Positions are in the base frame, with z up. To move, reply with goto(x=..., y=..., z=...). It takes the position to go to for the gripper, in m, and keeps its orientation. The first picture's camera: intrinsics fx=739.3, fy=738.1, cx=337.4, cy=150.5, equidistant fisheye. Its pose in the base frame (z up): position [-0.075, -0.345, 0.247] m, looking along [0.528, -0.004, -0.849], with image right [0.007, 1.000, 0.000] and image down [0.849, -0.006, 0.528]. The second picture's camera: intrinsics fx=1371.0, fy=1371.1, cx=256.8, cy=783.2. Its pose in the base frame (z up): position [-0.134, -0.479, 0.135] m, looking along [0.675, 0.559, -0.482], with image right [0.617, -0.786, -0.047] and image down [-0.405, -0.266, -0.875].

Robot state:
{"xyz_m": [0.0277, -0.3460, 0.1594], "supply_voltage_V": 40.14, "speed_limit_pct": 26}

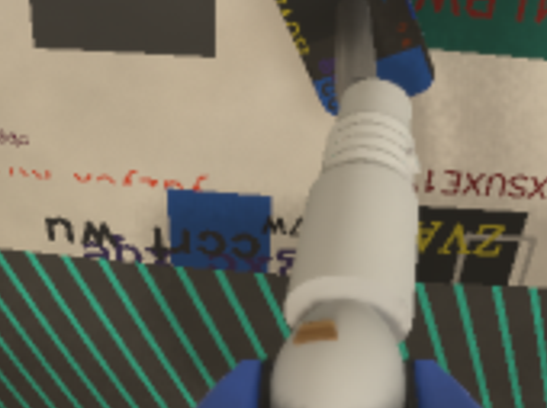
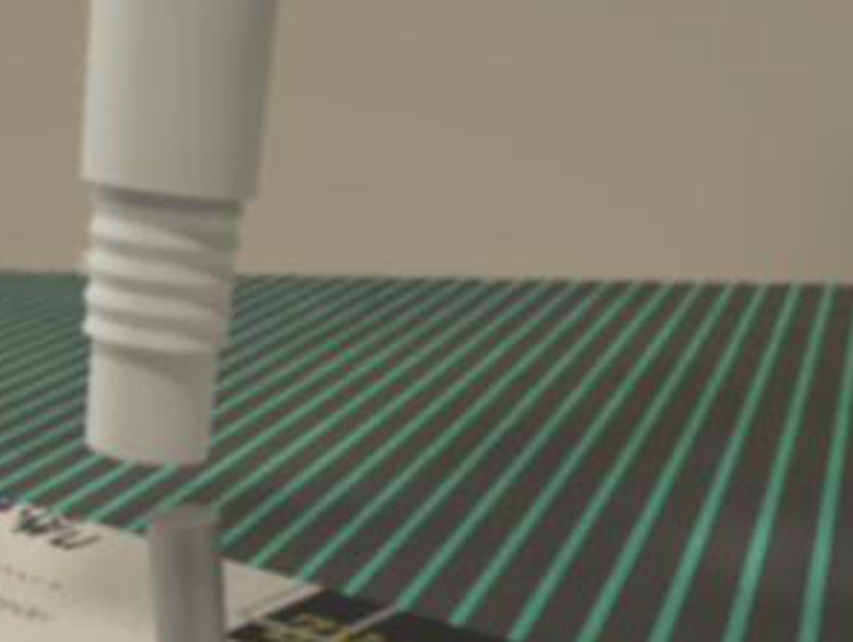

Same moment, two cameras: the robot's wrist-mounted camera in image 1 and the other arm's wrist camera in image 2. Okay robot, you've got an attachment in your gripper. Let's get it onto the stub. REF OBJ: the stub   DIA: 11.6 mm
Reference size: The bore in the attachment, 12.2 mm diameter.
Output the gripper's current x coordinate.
0.0277 m
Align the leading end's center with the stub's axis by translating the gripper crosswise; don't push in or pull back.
goto(x=0.0298, y=-0.3504, z=0.1594)
